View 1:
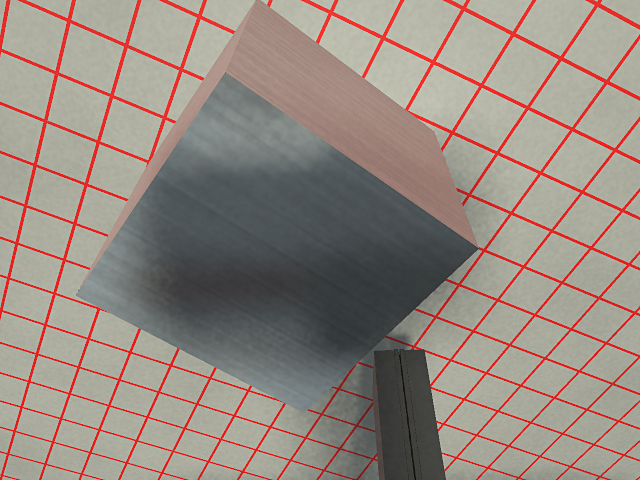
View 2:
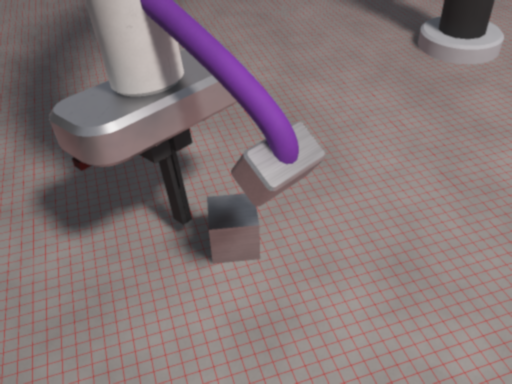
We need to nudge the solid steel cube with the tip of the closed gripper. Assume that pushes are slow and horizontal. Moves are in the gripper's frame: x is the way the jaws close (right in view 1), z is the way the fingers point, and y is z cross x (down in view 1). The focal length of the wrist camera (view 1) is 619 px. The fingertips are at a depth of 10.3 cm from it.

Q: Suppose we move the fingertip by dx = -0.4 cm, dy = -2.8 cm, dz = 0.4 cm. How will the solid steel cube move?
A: It slides, and turns counterclockwise by about 20° (seen from above).

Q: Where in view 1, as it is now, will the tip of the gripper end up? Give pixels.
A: (376, 224)

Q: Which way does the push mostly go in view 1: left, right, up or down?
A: up

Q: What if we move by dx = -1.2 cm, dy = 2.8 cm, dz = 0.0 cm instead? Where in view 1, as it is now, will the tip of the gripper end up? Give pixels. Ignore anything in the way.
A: (330, 461)
